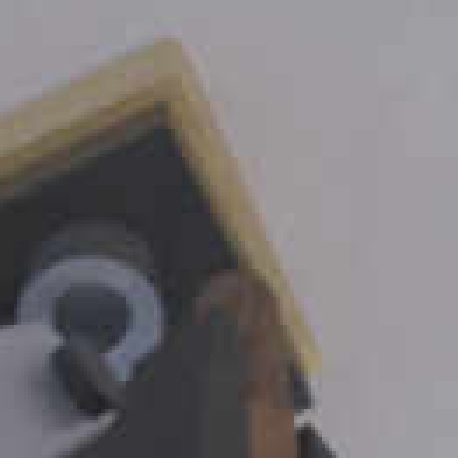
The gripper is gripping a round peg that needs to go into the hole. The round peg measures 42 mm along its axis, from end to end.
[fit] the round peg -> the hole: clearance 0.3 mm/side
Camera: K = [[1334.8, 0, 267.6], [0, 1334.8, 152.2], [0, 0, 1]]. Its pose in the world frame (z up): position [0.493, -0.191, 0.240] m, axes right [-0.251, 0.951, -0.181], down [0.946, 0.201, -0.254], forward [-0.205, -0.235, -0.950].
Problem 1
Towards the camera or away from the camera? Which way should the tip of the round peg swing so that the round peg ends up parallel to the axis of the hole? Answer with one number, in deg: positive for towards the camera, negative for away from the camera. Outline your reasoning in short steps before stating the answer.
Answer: If it were straight, the round peg would be seen about 25° from end-on
It's seen about 18° from end-on
Its back end leans 25 - 18 = 7° towards the camera, so its tip points away from the camera
Final answer: 7
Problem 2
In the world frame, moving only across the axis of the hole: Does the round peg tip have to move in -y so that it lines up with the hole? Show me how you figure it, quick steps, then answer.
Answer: Move right ≈ -19.4 mm, along [-0.28, 0.93, -0.26]
Move away from the camera ≈ 12.1 mm, along [0.84, 0.11, -0.52]
y: -19.4 × 0.93 + 12.1 × 0.11 = -16.7 mm
Final answer: Yes
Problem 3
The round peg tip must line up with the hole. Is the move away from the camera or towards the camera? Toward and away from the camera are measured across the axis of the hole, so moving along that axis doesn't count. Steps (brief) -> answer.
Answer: Tip at (237, 311), hole at (90, 324)
Gap along the axis ≈ 23.4 mm
Pushed straight in, it lands at (227, 242)
Its miss has a component of 79.2 px towards the camera
Scale that way ≈ 6.56 px/mm
Offset = 79.2 / 6.56 = 12.1 mm
Final answer: Away
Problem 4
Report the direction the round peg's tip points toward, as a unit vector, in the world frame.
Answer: [-0.37, -0.30, -0.88]
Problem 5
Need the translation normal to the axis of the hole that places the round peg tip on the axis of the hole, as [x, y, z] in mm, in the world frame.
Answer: [15.5, -16.7, -1.4]
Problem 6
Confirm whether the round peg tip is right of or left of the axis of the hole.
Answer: Right
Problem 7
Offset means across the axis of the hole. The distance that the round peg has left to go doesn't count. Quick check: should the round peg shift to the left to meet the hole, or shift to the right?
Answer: It should shift to the left.
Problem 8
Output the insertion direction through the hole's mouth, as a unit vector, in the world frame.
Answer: [-0.46, -0.36, -0.81]
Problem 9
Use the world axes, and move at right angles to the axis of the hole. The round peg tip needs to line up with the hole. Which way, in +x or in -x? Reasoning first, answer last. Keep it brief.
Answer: Move right ≈ -19.4 mm, along [-0.28, 0.93, -0.26]
Move away from the camera ≈ 12.1 mm, along [0.84, 0.11, -0.52]
x: -19.4 × -0.28 + 12.1 × 0.84 = 15.6 mm
Final answer: +x
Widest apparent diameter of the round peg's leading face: 84 px
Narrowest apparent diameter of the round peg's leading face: 81 px
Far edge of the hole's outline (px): (91, 359)
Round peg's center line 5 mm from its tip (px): (238, 324)
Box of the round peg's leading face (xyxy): [195, 271, 279, 351]
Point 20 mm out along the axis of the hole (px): (83, 390)
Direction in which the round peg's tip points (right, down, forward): [-0.03, -0.19, 0.98]
